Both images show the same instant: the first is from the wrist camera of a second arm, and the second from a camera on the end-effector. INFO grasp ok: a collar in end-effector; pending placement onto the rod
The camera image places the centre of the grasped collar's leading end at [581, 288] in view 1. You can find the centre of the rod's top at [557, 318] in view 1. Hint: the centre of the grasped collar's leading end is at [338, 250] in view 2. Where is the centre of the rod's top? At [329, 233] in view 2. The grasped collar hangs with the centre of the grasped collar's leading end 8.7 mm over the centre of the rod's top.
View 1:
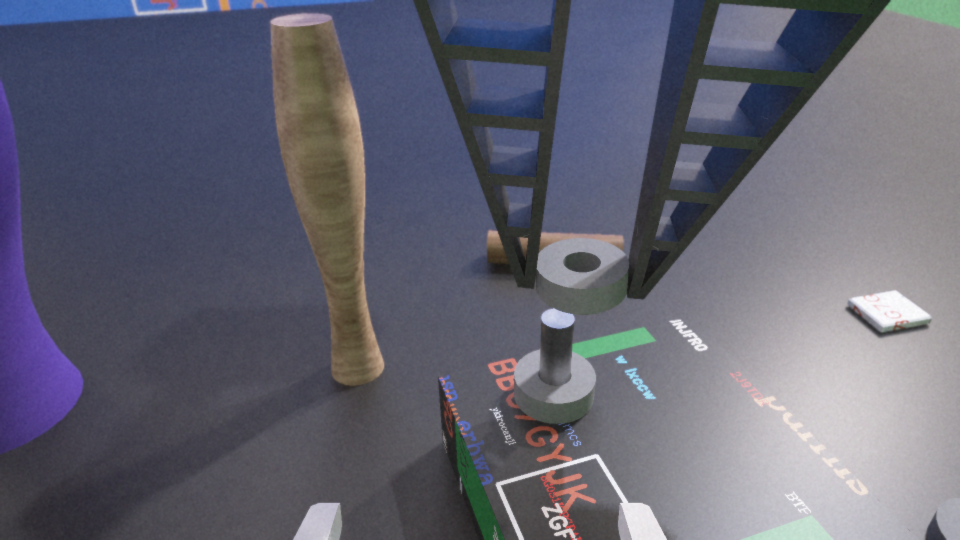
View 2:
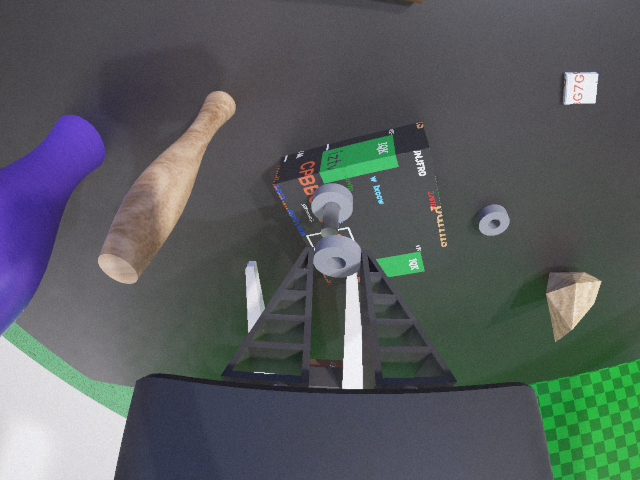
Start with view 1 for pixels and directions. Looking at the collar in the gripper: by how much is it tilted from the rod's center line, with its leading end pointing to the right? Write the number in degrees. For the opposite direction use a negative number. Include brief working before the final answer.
Leading end at [581, 288]
10 mm back along its center line: [582, 248]
If it were straight, that would be at [584, 247]
The difference has a component of 1.9 px to the left
At about 4.94 px/mm, that's 1.9 / 4.94 = 0.4 mm
Its back end leans asin(0.4 / 10) = 2° that way, so its leading end points to the right
=> 2
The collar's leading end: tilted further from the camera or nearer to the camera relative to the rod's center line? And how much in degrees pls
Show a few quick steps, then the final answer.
Leading end at [581, 288]
10 mm back along its center line: [582, 248]
If it were straight, that would be at [584, 247]
The difference has a component of 0.5 px nearer to the camera
At about 2.49 px/mm, that's 0.5 / 2.49 = 0.2 mm
Its back end leans asin(0.2 / 10) = 1° that way, so its leading end points further from the camera
=> 1° further
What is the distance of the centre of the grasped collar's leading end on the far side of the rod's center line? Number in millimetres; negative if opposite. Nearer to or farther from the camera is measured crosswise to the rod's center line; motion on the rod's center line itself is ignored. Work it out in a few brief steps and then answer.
View 1: leading end at [581, 288], rod at [557, 318]
View 2: leading end at [338, 250], rod at [329, 233]
Let g be the gap along the axis, d the offset away from view 1's camera, and s the offset to the right in view 1
s ≈ 4.6 mm
In view 1 it looks 6.7 mm out along the axis: 0.8 g + 0.6 d - 0.01 s = 6.7
In view 2 it looks 6.7 mm out along the axis: 0.71 g - 0.7 d + 0.04 s = 6.7
Solving: g = 8.8 mm, d = -0.4 mm
=> -0.4
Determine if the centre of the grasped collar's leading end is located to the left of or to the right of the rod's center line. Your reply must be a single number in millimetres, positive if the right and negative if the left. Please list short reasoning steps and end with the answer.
Leading end at [581, 288], rod at [557, 318]
Gap along the axis ≈ 8.7 mm
Pushed straight on, it lands at [578, 320]
Its miss has a component of 20.8 px to the right
Scale that way ≈ 4.56 px/mm
Offset = 20.8 / 4.56 = 4.6 mm
=> 4.6
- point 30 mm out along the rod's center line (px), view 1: [564, 196]
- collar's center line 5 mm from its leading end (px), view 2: [337, 259]
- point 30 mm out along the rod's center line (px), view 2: [322, 290]
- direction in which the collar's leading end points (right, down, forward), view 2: [0.14, -0.73, 0.67]
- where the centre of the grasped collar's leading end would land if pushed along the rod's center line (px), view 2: [339, 235]
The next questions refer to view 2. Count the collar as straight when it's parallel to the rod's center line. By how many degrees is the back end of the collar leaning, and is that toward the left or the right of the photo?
2°, toward the left.
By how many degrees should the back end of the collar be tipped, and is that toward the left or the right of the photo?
2°, toward the right.
